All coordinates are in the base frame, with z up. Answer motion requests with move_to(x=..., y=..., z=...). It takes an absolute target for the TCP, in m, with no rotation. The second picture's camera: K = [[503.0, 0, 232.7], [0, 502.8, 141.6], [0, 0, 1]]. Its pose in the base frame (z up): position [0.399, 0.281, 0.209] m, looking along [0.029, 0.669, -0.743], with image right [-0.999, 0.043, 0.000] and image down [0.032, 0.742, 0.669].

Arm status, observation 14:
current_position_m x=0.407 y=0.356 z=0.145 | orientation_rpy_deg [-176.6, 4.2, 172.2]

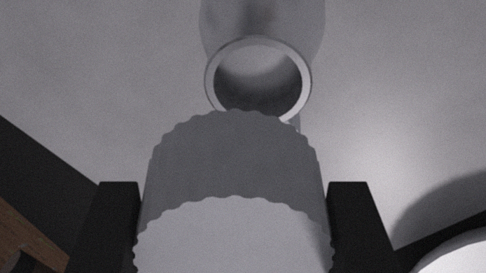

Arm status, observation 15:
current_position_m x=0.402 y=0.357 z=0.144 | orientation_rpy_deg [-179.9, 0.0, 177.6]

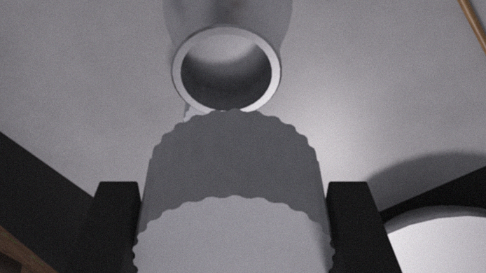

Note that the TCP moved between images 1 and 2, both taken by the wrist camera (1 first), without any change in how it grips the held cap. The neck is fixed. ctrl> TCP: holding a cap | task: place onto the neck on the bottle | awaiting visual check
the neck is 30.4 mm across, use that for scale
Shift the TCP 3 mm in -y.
move_to(x=0.402, y=0.354, z=0.144)
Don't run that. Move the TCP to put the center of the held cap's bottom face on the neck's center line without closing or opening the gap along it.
move_to(x=0.404, y=0.357, z=0.144)
